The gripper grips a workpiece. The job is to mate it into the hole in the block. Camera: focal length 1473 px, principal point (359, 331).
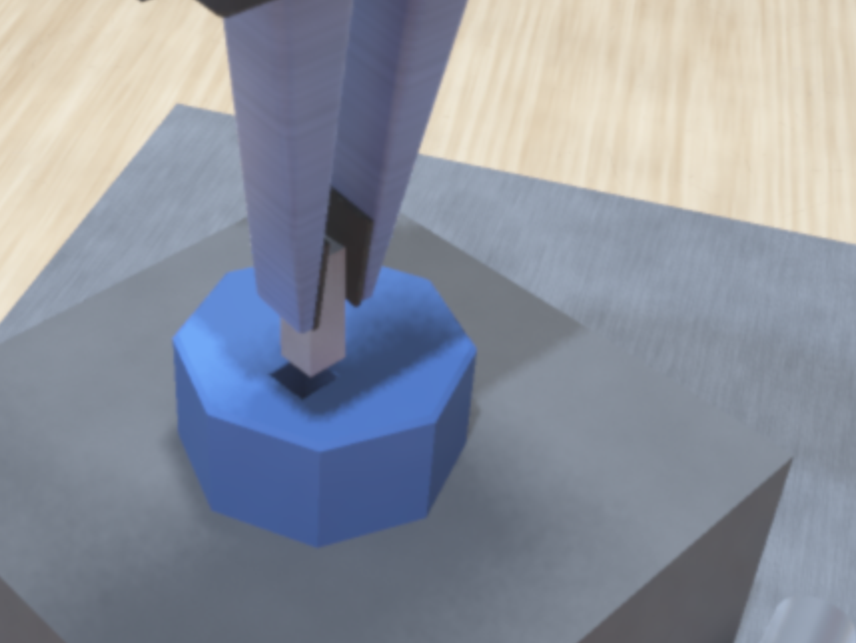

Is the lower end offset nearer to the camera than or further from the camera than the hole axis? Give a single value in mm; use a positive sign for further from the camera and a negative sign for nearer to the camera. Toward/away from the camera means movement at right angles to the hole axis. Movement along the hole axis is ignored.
-2
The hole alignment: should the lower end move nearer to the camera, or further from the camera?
further
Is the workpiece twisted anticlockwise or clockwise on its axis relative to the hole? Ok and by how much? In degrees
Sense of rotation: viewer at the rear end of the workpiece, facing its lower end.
clockwise, 2°
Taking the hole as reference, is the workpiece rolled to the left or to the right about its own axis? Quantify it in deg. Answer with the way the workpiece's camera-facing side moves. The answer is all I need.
left, 2°
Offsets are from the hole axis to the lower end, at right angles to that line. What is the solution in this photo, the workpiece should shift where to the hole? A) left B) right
A
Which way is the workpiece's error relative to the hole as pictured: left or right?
Right
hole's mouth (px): (303, 375)
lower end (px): (313, 355)
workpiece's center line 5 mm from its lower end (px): (312, 340)
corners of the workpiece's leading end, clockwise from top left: (281, 354), (315, 335), (344, 357), (310, 376)
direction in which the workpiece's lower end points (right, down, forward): [-0.01, 0.78, 0.63]
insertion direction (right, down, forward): [-0.04, 0.76, 0.65]
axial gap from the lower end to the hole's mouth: 8 mm
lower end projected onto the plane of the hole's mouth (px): (312, 380)
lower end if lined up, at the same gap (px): (304, 350)
